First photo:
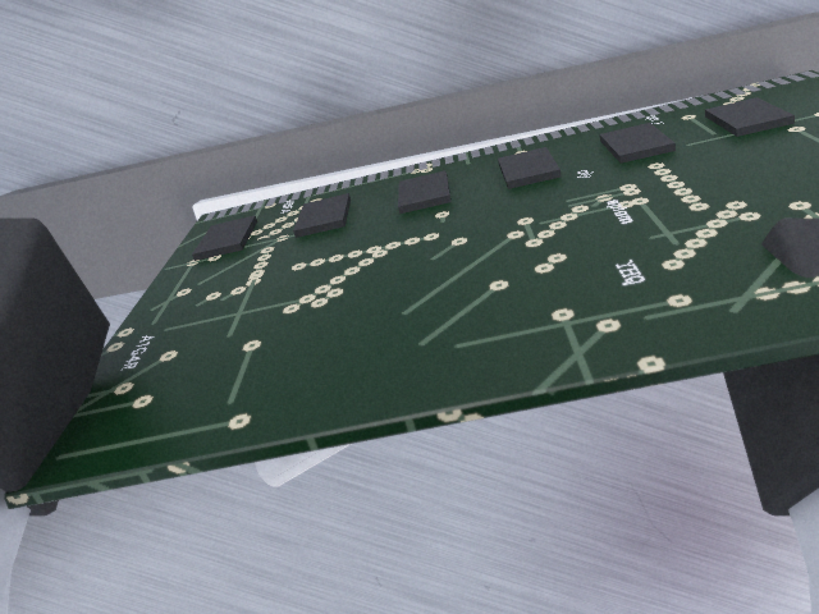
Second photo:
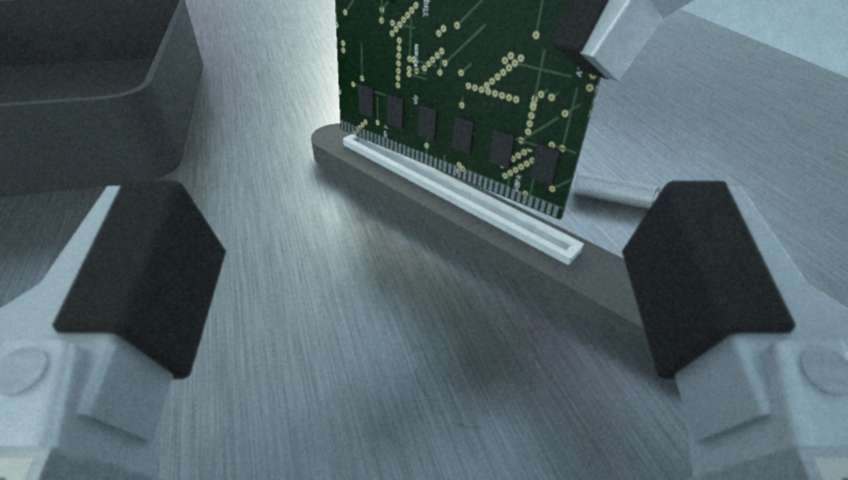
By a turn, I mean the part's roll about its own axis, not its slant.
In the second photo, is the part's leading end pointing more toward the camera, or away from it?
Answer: away
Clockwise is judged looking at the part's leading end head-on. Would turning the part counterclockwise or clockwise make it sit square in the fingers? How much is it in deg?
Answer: 14° counterclockwise
